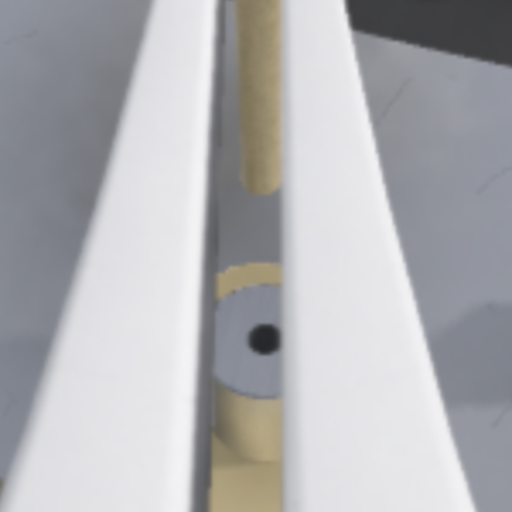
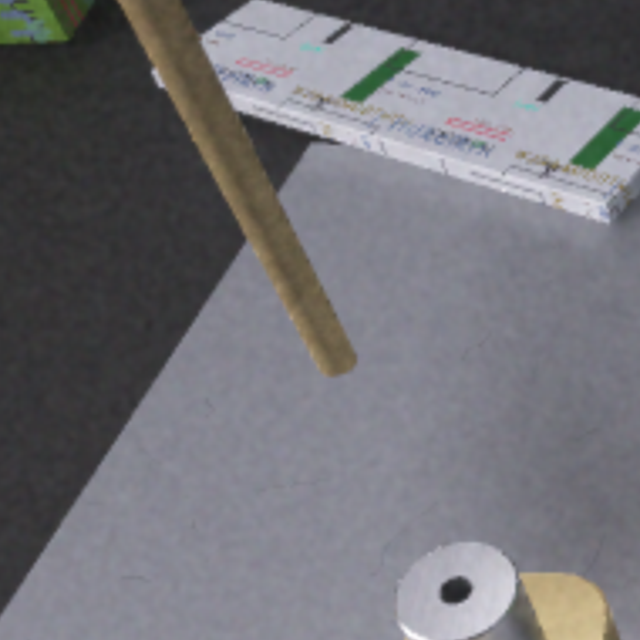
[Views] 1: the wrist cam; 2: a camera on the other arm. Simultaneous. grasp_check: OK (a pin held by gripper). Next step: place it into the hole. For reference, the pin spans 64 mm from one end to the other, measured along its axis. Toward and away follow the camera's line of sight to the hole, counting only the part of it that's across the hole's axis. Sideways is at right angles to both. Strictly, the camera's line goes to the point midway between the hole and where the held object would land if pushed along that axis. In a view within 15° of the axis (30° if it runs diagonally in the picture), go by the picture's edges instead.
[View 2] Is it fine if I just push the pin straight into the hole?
Yes. It's lined up and straight, so slide it straight in.
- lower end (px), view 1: (261, 178)
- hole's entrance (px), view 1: (265, 339)
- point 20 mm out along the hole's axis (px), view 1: (263, 271)
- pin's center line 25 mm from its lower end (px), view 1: (258, 32)
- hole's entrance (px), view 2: (455, 590)
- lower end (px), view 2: (337, 362)
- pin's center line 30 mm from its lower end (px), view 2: (196, 89)
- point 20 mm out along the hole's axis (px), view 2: (406, 495)
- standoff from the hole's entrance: 41.5 mm
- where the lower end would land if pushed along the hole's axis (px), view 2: (456, 591)
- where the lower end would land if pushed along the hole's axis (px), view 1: (264, 338)
